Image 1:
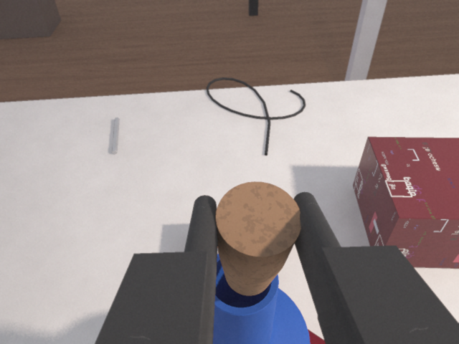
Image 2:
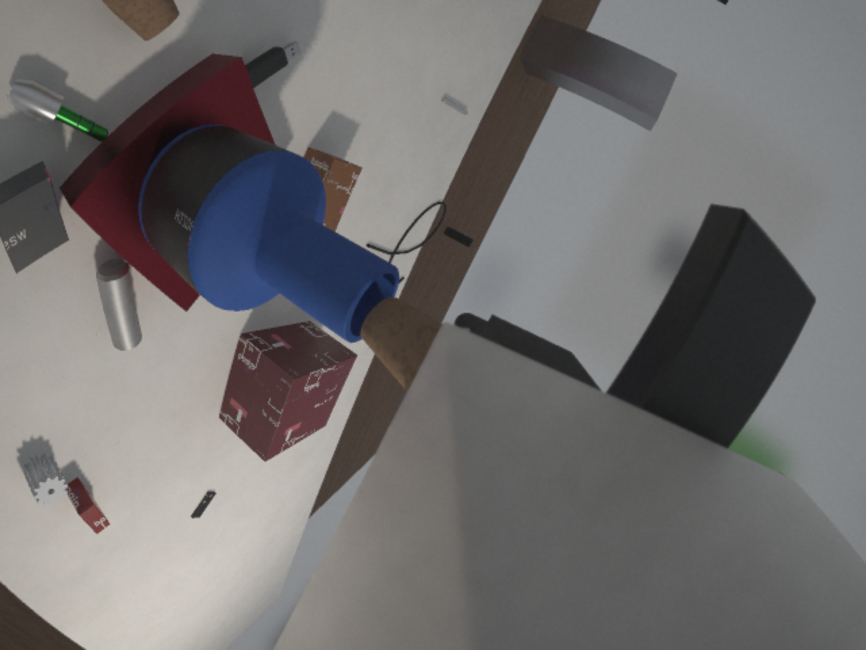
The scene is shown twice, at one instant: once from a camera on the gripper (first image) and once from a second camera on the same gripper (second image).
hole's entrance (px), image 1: (240, 278)
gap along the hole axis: 4.9 mm
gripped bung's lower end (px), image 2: (381, 319)

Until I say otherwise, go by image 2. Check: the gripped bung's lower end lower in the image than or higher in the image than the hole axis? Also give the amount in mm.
2.8 mm lower

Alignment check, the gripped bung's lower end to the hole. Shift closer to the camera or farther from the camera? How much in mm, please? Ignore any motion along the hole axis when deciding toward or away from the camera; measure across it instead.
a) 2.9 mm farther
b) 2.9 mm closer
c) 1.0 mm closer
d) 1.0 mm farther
c
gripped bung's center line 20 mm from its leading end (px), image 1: (252, 251)
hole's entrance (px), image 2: (373, 305)
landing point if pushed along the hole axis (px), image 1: (248, 278)
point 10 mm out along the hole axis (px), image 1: (240, 265)

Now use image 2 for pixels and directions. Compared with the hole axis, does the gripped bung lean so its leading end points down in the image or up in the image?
up

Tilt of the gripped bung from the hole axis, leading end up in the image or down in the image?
up
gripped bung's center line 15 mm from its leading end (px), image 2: (411, 345)
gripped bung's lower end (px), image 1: (248, 272)
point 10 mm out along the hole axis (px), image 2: (396, 319)

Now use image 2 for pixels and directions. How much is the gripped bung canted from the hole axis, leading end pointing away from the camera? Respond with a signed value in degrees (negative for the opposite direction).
8.3

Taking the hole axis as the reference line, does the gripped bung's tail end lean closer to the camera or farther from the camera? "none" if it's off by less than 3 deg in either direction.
closer
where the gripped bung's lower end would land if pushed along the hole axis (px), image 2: (370, 312)

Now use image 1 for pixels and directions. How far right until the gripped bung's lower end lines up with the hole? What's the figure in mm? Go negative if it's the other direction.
-3.0

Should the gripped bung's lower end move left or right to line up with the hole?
left
